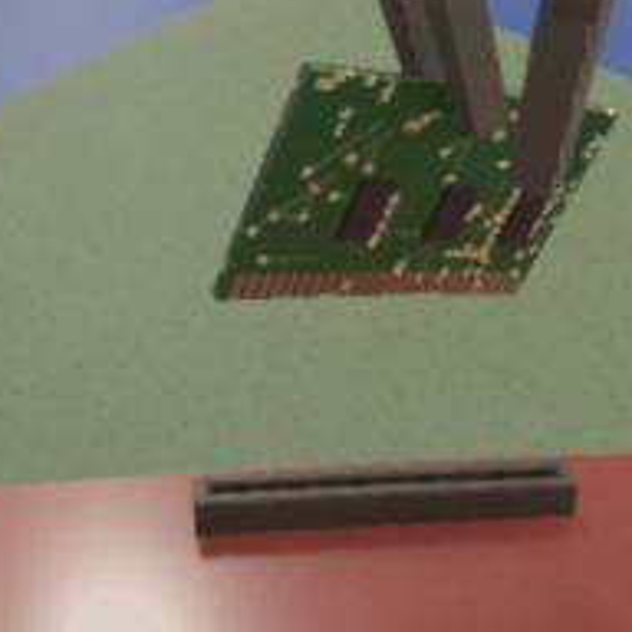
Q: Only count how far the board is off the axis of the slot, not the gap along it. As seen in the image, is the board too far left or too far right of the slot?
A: Too far left
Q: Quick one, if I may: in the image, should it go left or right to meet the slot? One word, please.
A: right
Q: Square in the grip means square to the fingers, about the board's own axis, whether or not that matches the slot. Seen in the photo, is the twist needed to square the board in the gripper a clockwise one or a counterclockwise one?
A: It's a clockwise twist.
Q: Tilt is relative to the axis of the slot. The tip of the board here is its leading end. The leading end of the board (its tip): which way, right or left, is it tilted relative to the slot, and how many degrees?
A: Left, 21°
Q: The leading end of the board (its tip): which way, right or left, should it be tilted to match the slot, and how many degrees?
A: Right, 21°
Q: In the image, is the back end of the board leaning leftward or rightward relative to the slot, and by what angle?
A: Rightward, 21°
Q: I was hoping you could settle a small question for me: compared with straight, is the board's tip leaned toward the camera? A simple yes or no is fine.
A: No
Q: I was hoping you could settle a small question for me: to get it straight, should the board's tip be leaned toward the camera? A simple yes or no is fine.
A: Yes
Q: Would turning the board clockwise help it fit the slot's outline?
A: Yes.
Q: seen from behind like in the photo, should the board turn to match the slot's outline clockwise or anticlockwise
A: clockwise
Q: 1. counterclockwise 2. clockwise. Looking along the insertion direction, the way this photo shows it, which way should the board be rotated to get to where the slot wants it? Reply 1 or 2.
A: 2
